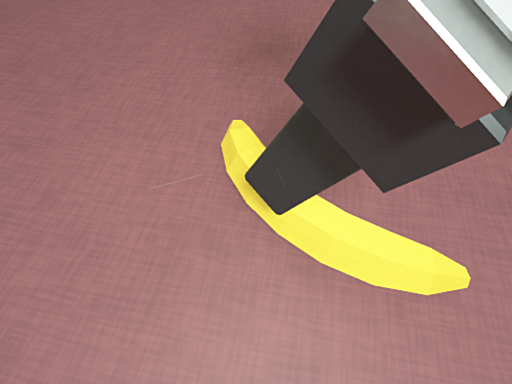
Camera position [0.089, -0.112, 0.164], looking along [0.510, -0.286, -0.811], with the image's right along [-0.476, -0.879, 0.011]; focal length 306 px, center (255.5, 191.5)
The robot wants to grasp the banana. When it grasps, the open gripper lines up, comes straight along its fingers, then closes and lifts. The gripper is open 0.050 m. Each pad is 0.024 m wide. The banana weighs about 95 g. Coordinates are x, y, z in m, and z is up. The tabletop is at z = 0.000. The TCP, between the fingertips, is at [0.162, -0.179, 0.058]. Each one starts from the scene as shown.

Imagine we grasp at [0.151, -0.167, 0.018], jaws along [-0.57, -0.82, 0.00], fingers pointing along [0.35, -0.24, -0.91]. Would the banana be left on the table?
Yes

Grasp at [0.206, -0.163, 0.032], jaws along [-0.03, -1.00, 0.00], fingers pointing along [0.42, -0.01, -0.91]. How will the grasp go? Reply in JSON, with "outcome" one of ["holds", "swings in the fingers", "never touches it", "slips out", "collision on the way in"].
{"outcome": "slips out"}

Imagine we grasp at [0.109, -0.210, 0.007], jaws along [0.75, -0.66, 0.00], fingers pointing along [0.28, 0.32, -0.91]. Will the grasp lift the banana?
Yes

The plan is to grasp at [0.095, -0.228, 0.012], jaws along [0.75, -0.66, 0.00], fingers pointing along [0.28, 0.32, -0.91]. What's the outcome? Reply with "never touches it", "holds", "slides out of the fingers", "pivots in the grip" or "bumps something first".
slides out of the fingers

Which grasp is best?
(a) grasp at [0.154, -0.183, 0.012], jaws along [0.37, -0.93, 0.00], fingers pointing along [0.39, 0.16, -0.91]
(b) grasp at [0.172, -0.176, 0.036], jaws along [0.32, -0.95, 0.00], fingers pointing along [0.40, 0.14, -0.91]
(a)
